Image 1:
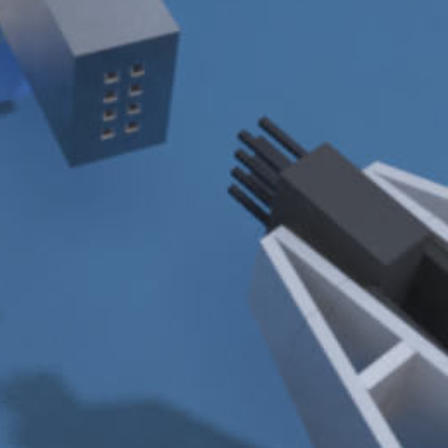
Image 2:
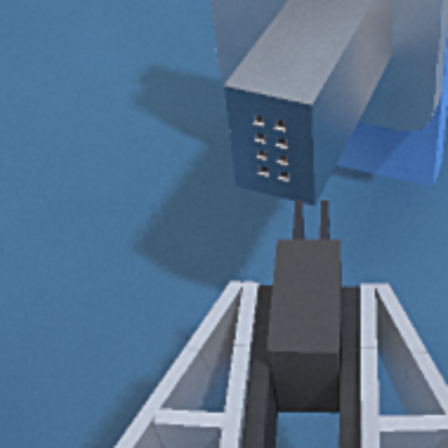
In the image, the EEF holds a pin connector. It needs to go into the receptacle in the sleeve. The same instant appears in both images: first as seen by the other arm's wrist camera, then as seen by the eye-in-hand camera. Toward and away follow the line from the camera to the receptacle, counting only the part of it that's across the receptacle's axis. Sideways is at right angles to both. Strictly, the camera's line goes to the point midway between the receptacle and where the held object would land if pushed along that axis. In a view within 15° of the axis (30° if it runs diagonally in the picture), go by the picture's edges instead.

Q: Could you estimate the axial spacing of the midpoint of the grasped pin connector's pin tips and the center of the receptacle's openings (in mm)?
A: 12.7
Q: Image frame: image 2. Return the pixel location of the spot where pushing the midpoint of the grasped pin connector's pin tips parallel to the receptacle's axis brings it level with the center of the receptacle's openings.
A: (342, 169)
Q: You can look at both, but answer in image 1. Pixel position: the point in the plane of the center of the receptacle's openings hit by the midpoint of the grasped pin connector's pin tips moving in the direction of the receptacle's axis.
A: (204, 86)
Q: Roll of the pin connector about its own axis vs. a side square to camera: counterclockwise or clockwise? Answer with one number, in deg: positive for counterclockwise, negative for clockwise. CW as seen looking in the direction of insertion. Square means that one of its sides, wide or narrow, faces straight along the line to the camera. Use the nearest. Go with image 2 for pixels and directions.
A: 4
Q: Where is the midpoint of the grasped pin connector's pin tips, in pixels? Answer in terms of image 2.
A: (313, 228)
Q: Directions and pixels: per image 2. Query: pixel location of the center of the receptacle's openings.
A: (271, 148)
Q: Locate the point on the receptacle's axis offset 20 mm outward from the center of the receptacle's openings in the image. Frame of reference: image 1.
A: (185, 216)
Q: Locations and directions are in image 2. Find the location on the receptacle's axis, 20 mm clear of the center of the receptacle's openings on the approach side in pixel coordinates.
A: (215, 239)
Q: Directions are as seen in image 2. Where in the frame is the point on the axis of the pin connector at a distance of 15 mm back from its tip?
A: (309, 314)
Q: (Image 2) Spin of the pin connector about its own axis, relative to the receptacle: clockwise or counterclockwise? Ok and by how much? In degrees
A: 0 deg
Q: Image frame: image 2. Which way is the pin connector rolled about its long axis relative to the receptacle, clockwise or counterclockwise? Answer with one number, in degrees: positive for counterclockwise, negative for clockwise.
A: 0
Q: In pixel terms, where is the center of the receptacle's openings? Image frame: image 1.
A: (123, 102)
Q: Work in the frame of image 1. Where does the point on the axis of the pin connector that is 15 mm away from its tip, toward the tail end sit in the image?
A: (331, 229)
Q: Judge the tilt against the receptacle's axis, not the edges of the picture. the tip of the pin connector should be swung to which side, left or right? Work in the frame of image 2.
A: right
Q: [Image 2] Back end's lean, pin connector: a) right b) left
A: a
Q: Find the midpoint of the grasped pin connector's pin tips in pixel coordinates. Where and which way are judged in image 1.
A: (245, 154)
